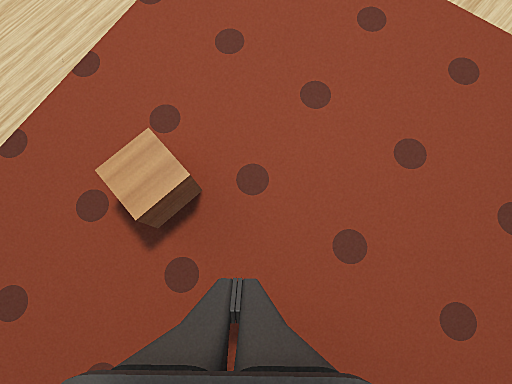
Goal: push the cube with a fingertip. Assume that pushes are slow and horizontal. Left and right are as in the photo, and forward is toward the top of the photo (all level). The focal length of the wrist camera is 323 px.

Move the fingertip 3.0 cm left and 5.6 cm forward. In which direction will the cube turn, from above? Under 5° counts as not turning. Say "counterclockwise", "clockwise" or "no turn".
counterclockwise

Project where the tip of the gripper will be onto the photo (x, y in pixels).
[172, 154]

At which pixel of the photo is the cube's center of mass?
[153, 181]

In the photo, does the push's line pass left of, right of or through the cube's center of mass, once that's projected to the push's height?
Right of it

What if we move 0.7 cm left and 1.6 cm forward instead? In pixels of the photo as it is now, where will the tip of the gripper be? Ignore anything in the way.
[222, 244]

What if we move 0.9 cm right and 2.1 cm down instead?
[259, 281]
